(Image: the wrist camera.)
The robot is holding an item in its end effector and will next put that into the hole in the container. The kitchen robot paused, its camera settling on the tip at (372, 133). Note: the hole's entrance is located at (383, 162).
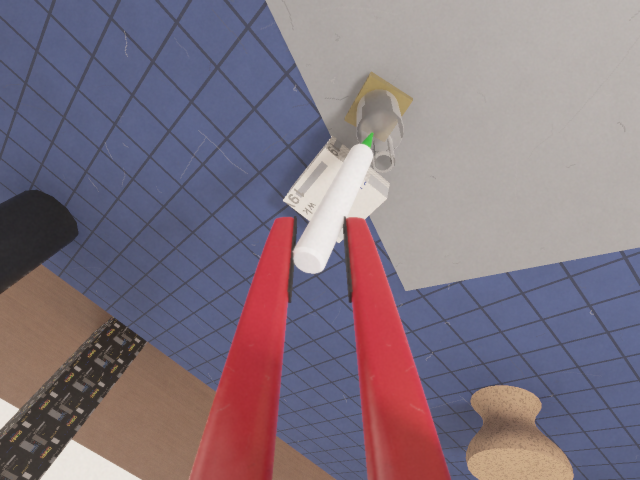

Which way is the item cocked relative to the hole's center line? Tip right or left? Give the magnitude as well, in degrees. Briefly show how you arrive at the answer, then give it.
Tip at (372, 133)
50 mm back along its center line: (344, 187)
If it were straight, that would be at (375, 190)
The difference has a component of 30.5 px left
At about 2.7 px/mm, that's 30.5 / 2.7 = 11.3 mm
Its back end leans asin(11.3 / 50) = 13° that way, so its tip points right
Answer: Right, 13°
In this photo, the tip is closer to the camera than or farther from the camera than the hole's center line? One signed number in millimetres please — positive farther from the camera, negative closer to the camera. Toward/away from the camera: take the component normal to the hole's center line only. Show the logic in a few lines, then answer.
Tip at (372, 133), hole at (383, 162)
Gap along the axis ≈ 0.3 mm
Pushed straight in, it lands at (372, 133)
Its miss has a component of 30.8 px closer to the camera
Scale that way ≈ 1.87 px/mm
Offset = 30.8 / 1.87 = 16.5 mm
Answer: -16.5
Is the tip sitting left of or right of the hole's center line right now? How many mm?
Left, 4.1 mm
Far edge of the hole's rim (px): (383, 170)
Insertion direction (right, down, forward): [0.09, -0.65, 0.75]
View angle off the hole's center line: 29°
